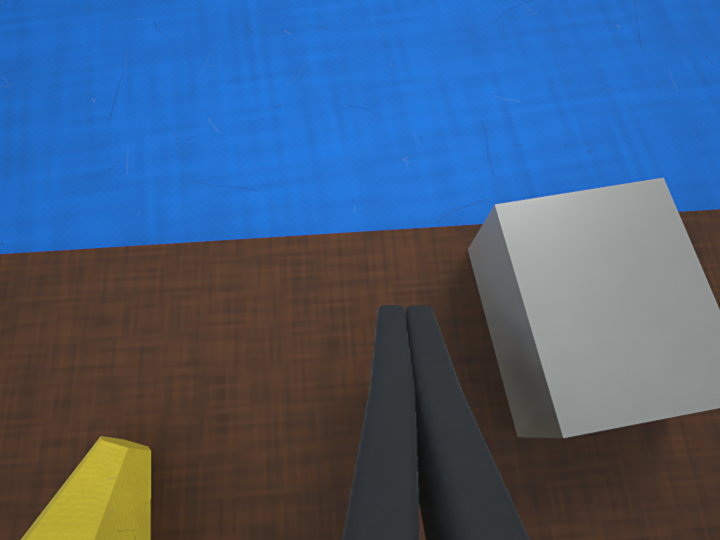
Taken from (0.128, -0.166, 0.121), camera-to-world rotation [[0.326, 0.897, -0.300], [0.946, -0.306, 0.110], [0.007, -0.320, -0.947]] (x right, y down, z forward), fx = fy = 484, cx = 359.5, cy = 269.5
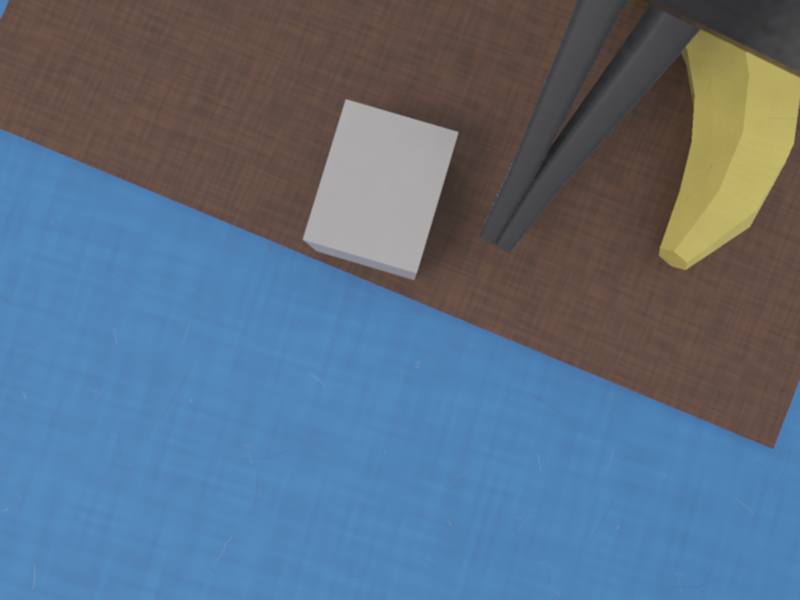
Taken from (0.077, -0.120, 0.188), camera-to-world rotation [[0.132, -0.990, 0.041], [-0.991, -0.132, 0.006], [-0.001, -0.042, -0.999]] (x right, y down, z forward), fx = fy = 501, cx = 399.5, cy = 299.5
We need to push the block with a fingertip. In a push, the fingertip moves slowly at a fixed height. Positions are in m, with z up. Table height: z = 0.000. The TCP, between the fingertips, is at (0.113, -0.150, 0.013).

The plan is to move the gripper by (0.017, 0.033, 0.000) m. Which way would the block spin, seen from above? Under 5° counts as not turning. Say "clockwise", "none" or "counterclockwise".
counterclockwise

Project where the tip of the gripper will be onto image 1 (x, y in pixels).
(571, 363)

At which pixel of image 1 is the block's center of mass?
(588, 311)

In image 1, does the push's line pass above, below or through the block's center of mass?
Below it

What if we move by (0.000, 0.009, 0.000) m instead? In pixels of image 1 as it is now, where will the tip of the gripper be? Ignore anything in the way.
(439, 328)

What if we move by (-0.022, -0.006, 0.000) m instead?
(347, 261)

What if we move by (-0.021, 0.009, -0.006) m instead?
(406, 253)
